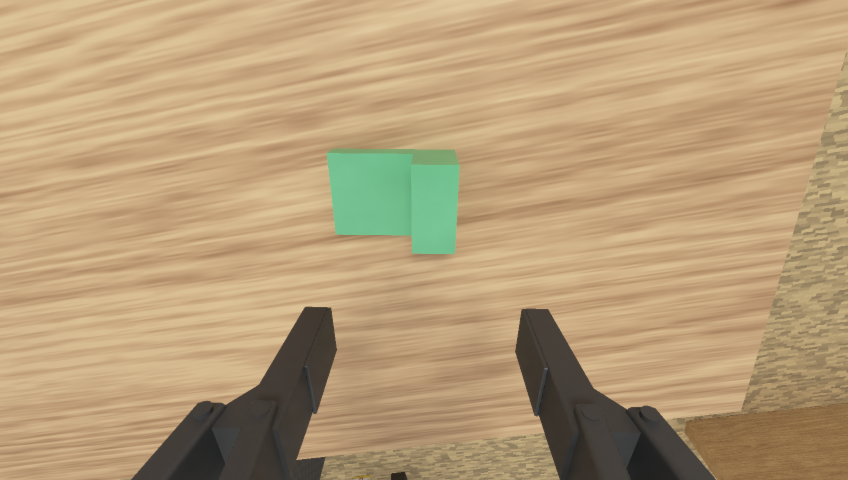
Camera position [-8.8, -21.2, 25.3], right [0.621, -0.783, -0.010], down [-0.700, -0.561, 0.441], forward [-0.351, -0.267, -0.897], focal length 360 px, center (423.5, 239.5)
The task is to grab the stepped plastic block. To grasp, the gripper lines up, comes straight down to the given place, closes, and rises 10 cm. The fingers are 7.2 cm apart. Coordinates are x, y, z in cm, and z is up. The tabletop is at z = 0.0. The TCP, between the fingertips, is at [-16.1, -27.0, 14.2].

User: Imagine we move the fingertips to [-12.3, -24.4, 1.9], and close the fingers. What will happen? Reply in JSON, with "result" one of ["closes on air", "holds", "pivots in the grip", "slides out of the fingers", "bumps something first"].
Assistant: {"result": "holds"}
